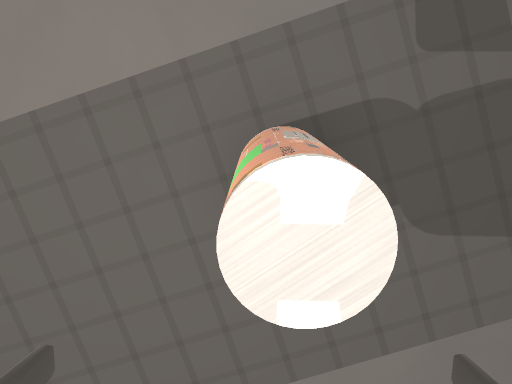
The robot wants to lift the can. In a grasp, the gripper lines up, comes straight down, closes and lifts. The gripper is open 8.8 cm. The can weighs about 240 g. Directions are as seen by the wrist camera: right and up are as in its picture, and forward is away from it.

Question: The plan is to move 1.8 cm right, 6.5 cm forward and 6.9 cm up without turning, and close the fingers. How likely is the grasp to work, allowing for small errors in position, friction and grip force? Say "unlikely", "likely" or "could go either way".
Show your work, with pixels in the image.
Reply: Open fingertips: (182, 103) and (424, 108)
Their height above the table: 9.3 cm
Way in: clear.
Between the pads: nothing. They close 0.9 cm to the side of it.
Answer: unlikely

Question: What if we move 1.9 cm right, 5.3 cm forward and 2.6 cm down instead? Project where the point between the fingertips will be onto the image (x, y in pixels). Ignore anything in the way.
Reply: (309, 380)
